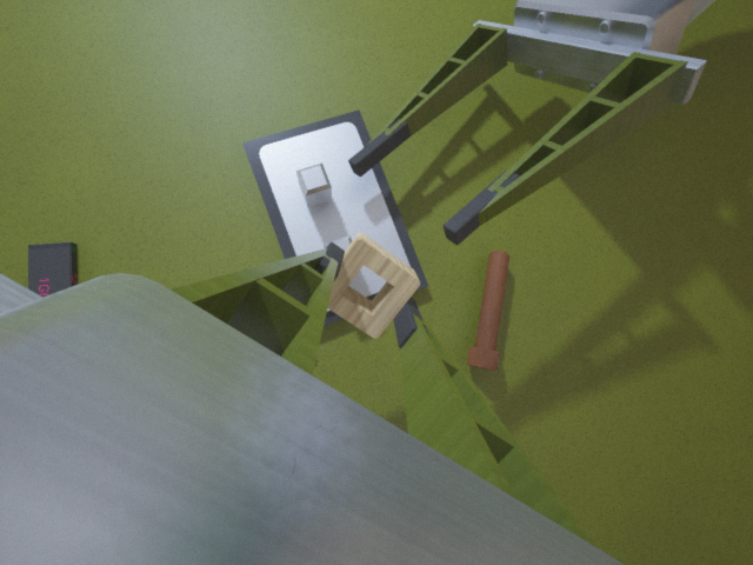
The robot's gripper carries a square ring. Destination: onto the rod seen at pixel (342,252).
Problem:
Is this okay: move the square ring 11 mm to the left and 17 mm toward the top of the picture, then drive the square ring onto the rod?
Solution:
No. Swing the square ring's top 5° to the right and 24° toward the top of the picture, pivoting on its lower end. Roll it 35° clockwise, as seen from its top. Then make that move, and slide it straight on.
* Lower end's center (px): [367, 278]
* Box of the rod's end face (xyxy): [328, 239, 355, 265]
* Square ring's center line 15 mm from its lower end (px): [368, 288]
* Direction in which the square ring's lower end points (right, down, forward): [-0.03, -0.28, 0.96]
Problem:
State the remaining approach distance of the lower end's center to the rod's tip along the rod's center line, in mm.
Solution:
Hard to tell when looking along the axis: about 20 to 39 mm. A side view would help.
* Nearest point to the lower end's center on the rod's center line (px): [343, 240]
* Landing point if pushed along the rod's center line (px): [362, 285]
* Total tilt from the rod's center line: 24°
